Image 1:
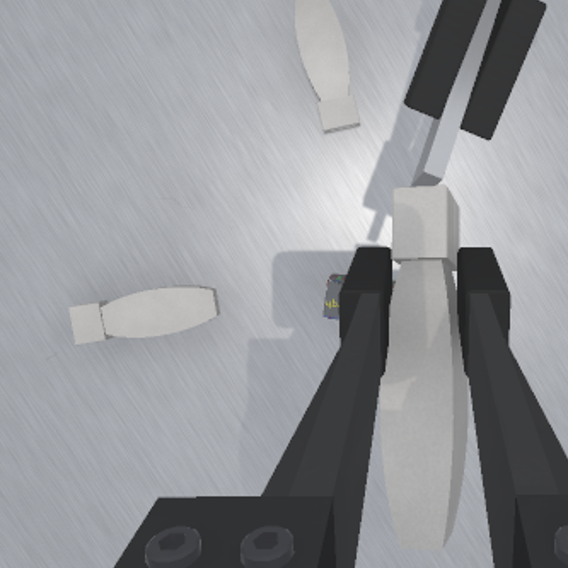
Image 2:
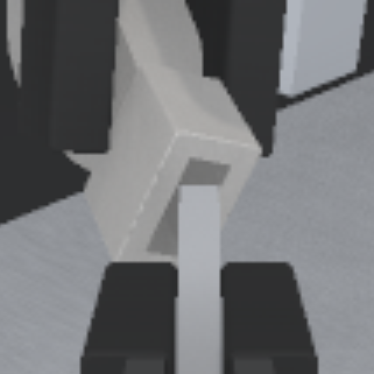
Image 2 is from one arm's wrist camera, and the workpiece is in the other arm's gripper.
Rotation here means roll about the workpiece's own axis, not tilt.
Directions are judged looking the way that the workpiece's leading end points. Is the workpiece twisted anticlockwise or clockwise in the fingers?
anticlockwise
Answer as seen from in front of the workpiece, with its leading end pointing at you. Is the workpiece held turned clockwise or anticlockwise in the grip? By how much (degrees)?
clockwise, 11°
